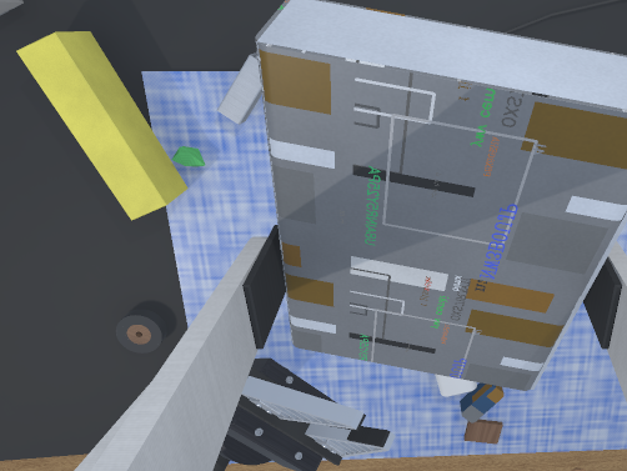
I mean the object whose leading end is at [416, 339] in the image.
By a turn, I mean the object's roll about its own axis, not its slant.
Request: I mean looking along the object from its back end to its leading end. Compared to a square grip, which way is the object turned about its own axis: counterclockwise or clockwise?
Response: Clockwise
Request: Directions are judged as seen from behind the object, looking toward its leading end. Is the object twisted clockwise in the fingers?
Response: Yes
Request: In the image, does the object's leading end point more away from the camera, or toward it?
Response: Away
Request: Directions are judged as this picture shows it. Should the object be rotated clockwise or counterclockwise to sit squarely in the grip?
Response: Counterclockwise
